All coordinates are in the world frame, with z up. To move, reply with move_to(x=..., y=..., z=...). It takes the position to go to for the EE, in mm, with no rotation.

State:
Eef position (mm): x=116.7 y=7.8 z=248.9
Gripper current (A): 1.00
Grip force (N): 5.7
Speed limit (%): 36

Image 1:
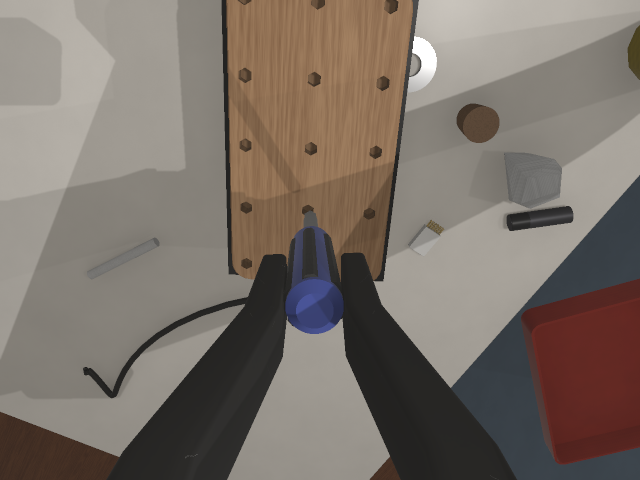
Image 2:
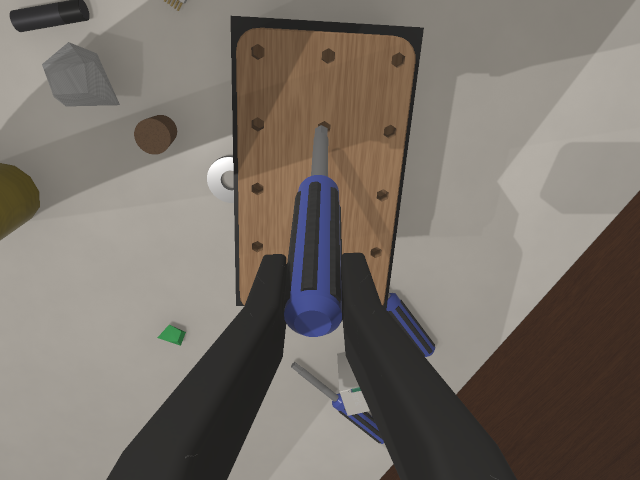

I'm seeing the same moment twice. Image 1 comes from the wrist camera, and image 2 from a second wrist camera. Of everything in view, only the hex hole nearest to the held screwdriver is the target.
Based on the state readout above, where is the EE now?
x=116.7 y=7.8 z=248.9
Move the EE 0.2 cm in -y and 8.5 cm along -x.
move_to(x=31.7, y=5.8, z=248.9)
